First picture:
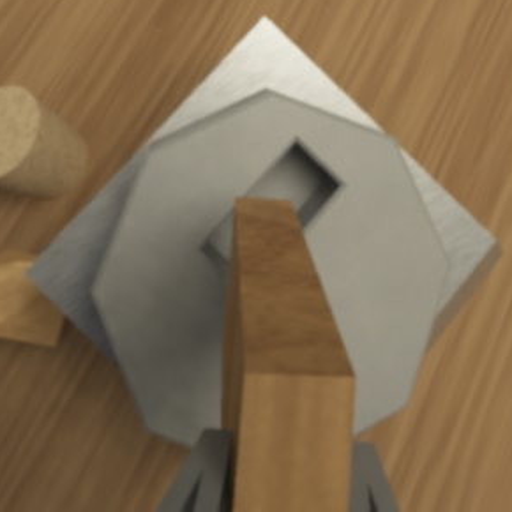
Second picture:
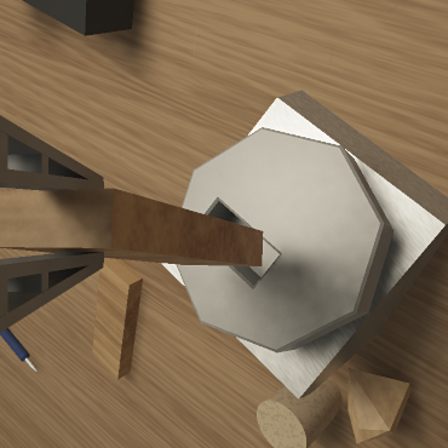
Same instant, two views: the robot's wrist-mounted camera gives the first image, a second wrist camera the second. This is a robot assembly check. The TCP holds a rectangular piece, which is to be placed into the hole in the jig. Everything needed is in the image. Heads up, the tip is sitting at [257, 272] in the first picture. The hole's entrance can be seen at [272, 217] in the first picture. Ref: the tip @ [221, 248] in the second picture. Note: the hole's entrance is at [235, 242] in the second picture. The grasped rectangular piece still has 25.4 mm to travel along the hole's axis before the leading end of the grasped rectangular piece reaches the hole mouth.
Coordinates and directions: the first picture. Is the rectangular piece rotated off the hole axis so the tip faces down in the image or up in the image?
up
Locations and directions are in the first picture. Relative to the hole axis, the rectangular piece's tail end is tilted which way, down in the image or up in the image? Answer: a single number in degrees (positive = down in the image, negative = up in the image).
2
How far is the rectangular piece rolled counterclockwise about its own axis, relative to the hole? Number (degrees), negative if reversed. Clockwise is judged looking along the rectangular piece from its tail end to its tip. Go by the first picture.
39
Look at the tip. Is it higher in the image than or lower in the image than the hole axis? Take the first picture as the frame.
lower
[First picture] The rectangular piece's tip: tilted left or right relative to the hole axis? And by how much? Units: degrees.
right, 2°
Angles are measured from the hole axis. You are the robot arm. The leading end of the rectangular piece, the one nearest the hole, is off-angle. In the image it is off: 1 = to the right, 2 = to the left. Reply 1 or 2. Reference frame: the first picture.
1
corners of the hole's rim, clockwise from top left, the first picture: [296, 141], [341, 185], [247, 297], [199, 250]
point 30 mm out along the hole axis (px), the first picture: [284, 246]
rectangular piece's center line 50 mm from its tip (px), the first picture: [269, 374]
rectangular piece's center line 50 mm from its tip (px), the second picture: [145, 235]
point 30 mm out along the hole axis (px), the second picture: [199, 232]
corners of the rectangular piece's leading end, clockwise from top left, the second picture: [182, 231], [263, 231], [262, 266], [181, 264]
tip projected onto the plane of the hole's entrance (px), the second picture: [249, 254]
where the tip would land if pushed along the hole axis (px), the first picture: [249, 244]
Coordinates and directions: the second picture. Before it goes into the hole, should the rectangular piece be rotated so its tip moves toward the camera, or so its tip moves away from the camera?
It should be rotated so its tip moves toward the camera.
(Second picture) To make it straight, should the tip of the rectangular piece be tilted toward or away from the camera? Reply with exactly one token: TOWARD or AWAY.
TOWARD
